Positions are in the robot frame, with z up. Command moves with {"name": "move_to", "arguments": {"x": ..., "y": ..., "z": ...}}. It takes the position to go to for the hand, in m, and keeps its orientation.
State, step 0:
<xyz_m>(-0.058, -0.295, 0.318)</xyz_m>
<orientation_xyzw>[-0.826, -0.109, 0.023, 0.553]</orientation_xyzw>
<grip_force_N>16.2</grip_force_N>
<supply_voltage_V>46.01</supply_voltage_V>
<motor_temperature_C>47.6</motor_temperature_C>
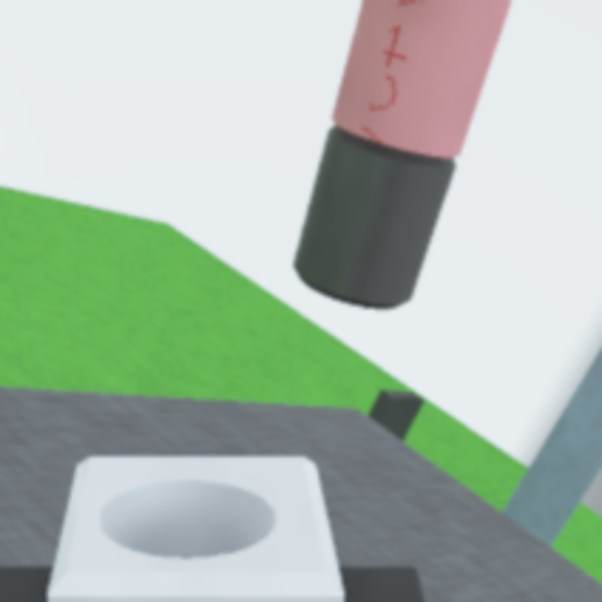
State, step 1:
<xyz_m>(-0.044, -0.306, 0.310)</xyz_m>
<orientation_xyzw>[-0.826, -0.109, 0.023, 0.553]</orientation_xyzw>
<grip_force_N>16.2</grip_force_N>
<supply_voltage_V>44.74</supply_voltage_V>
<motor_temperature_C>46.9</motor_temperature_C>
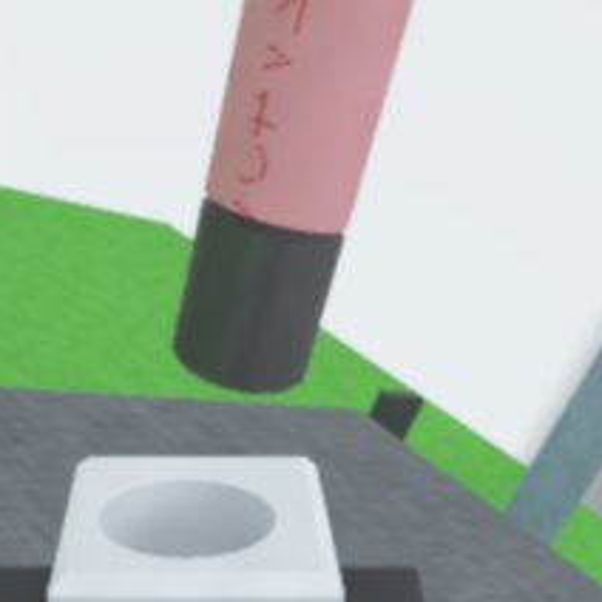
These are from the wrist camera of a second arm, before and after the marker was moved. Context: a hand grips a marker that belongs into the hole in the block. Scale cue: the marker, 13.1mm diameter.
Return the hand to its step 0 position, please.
{"name": "move_to", "arguments": {"x": -0.058, "y": -0.295, "z": 0.318}}
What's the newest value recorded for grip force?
16.2 N
